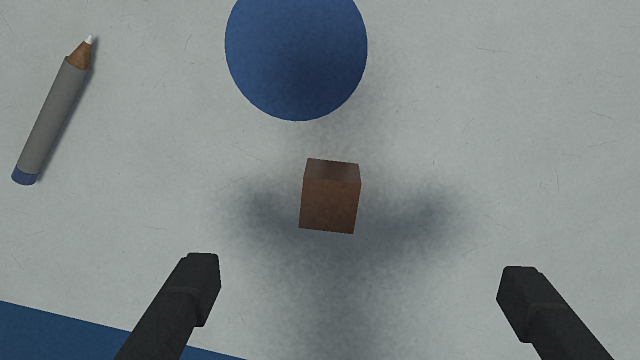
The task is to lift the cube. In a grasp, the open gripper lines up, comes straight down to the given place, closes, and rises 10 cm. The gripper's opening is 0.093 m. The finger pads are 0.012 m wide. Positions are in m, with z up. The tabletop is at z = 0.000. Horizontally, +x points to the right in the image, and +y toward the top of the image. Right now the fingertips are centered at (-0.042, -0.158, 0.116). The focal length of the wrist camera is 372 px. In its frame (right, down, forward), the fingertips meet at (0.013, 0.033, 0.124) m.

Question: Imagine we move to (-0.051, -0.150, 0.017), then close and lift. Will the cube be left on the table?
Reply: Yes.

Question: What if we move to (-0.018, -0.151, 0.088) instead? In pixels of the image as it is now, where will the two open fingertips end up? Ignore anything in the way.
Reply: (299, 214) and (537, 223)

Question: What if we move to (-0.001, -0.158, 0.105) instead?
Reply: (341, 256) and (605, 267)
